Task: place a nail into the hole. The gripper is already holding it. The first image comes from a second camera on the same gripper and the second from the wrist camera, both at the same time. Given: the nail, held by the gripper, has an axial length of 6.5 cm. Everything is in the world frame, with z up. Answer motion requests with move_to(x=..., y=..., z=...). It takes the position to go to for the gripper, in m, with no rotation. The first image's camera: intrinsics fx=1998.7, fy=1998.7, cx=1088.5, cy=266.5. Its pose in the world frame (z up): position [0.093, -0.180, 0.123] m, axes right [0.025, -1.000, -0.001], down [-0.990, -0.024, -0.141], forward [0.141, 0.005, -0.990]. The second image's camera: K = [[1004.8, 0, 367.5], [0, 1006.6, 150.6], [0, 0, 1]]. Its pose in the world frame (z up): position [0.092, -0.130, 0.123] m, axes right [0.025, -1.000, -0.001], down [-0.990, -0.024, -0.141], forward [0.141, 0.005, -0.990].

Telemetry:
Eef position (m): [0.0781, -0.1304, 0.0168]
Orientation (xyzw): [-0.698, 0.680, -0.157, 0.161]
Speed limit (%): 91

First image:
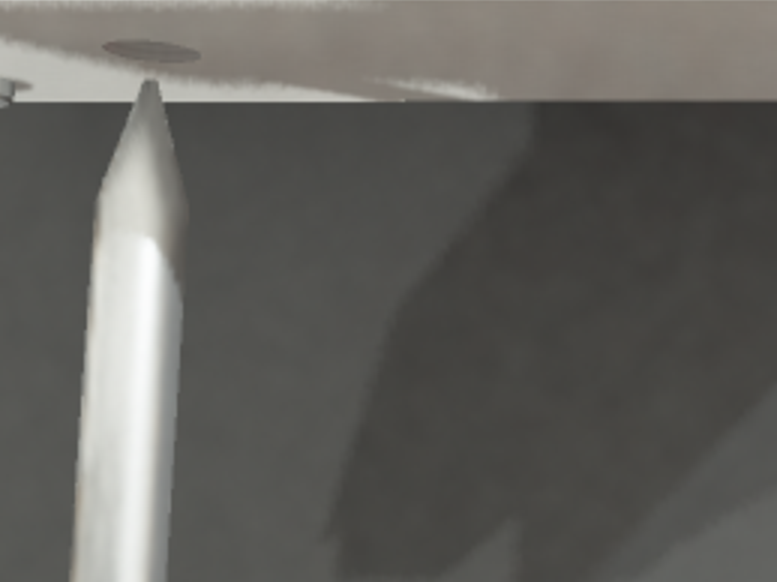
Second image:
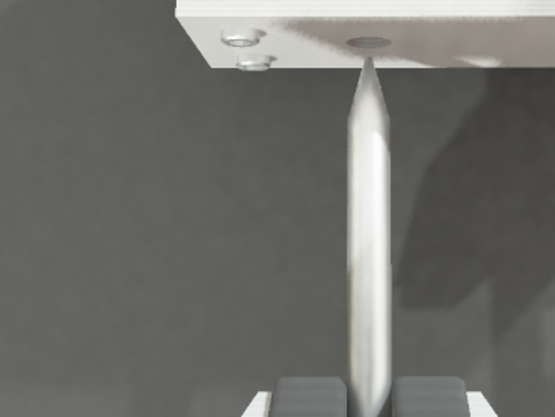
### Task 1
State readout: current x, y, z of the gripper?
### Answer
[0.0781, -0.1304, 0.0168]
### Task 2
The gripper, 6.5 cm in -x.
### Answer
move_to(x=0.0131, y=-0.1304, z=0.0168)
